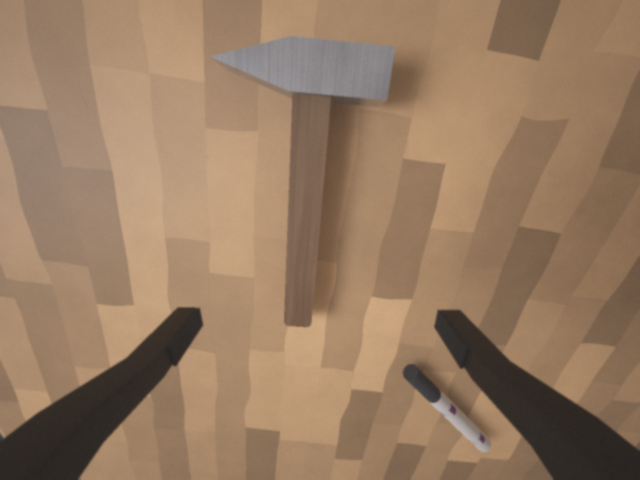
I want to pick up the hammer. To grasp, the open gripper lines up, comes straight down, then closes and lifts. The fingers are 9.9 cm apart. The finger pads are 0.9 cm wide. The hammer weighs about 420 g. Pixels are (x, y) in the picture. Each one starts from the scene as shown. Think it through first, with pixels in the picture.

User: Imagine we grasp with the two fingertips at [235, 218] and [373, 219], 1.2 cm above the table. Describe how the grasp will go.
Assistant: Way in: clear.
The fingers overlap it by 0.7 cm from their tips.
Width at the pads: 2.3 cm
Once gripped, the pads press on it head-on.
Weight: about 420 g
Center of mass: [317, 92], 7.9 cm horizontally from the middle of where it's gripped
That's more twist than the pads can resist.
Answer: It swings in the fingers, since they grip too far from its center of mass.

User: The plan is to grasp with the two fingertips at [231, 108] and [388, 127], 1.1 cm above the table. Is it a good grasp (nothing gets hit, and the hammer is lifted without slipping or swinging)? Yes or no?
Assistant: Way in: clear.
The fingers overlap it by 0.7 cm from their tips.
Width at the pads: 2.2 cm
Once gripped, the pads press on it head-on.
Weight: about 420 g
Center of mass: [317, 92], 1.5 cm horizontally from the middle of where it's gripped
The pads can hold that.
Answer: Yes
